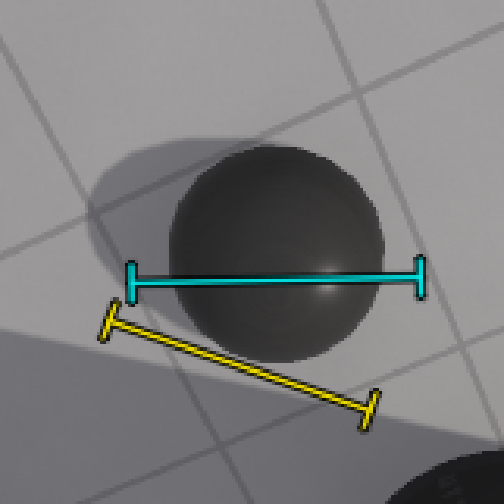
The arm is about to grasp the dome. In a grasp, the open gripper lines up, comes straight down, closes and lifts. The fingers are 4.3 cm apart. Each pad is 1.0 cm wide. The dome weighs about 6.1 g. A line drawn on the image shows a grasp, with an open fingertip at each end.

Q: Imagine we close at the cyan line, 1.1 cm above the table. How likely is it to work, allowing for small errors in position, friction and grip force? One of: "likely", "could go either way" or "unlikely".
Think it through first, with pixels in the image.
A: Open fingertips: (131, 282) and (420, 277)
Way in: clear.
The fingers overlap it by 0.6 cm from their tips.
They meet a corner or a slope.
That's too steep for friction to hold.
Answer: unlikely
